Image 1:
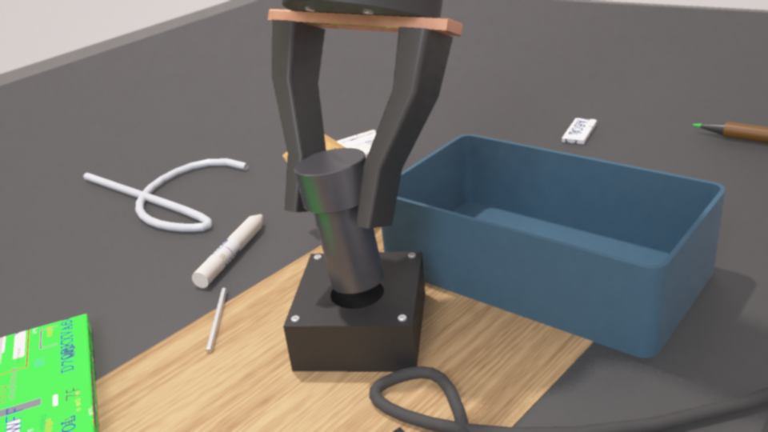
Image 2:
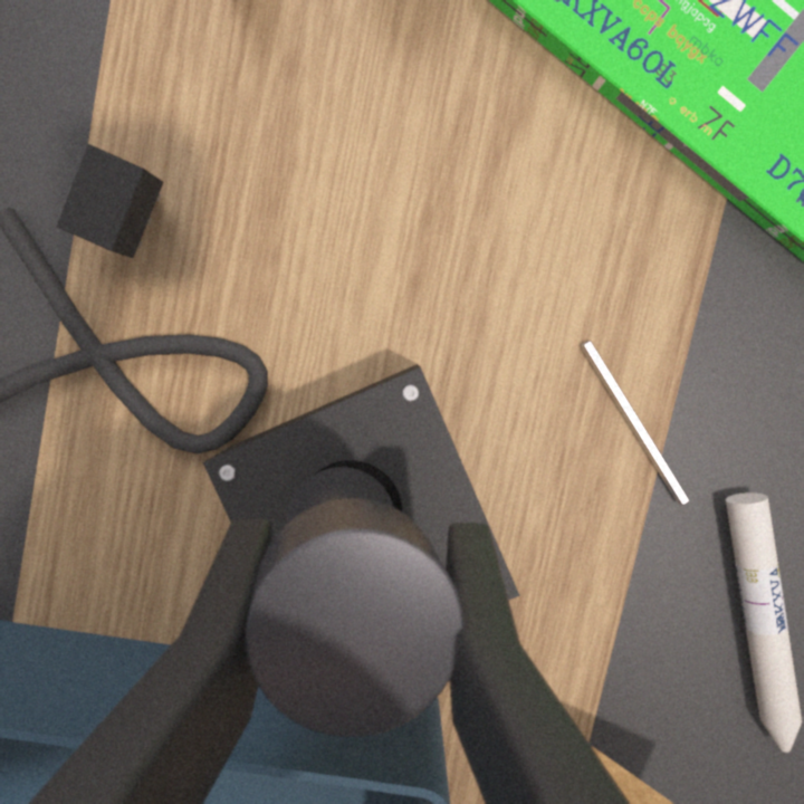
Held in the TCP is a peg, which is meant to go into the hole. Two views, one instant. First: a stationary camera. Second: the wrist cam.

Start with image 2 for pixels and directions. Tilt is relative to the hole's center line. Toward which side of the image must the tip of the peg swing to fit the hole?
Right
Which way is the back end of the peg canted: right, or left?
It's canted right.
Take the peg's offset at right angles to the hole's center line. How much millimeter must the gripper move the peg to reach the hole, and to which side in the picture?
1.8 mm to the right
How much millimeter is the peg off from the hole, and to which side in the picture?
1.8 mm to the left
